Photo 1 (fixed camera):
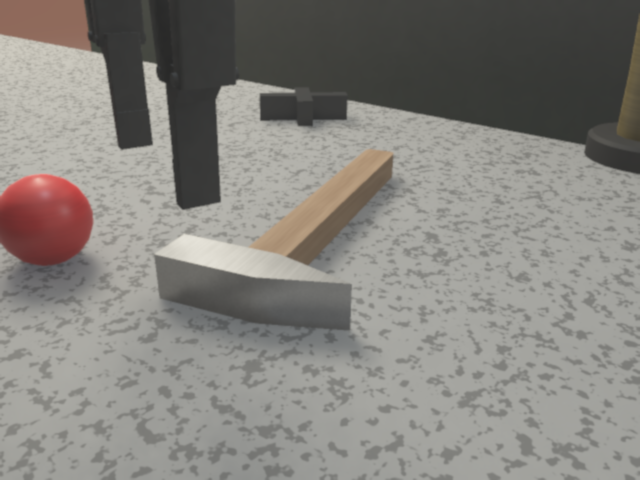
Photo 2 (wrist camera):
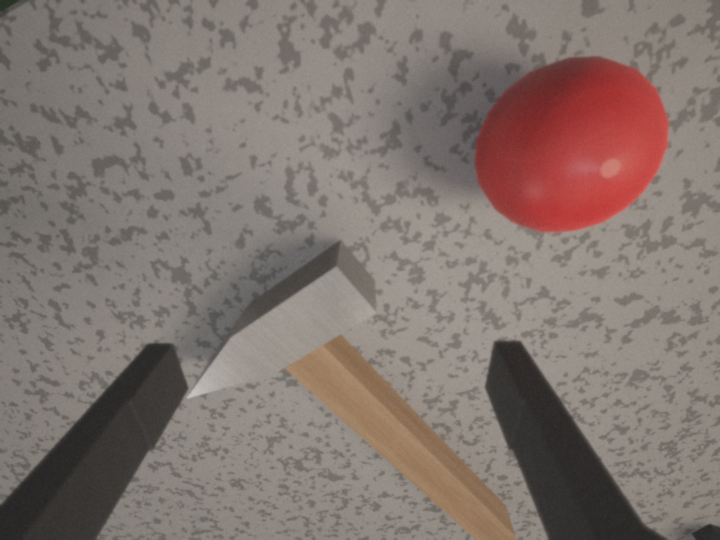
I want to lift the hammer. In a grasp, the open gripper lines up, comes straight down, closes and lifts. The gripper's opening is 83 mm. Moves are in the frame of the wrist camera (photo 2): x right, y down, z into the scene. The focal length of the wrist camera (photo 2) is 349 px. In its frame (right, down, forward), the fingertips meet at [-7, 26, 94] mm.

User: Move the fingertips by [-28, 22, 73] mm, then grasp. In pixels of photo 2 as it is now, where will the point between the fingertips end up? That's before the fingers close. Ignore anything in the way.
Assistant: [286, 370]

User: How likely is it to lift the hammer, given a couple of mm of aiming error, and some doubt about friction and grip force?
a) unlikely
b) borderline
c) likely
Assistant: a

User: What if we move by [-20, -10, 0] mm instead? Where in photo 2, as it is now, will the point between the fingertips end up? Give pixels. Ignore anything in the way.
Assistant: [259, 327]

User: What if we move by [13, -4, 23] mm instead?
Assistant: [378, 334]

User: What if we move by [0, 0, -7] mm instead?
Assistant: [330, 373]

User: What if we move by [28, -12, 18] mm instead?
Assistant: [425, 314]
